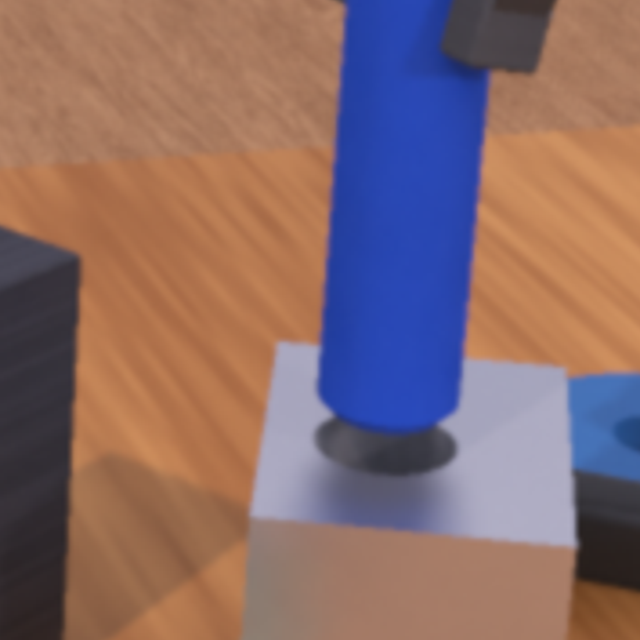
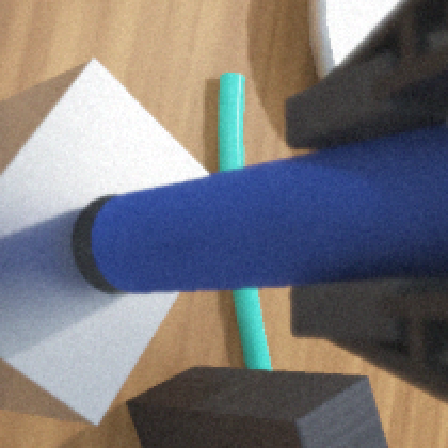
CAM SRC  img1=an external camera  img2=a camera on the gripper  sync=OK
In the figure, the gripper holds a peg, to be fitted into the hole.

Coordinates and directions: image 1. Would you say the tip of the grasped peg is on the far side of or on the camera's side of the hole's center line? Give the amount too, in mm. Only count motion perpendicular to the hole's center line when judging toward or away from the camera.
0.0 mm
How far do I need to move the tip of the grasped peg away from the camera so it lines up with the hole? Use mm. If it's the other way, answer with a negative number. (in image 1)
0.0
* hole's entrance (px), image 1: (385, 442)
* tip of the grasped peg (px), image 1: (386, 409)
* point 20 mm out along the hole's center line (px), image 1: (398, 290)
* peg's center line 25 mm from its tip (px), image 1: (403, 217)
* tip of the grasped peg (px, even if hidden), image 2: (132, 243)
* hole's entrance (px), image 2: (118, 244)
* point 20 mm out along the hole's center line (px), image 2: (184, 235)
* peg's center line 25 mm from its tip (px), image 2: (220, 232)
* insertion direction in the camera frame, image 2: [-0.68, 0.04, 0.73]
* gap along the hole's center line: 4.4 mm
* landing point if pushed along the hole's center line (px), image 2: (119, 245)
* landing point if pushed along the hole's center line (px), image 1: (384, 442)
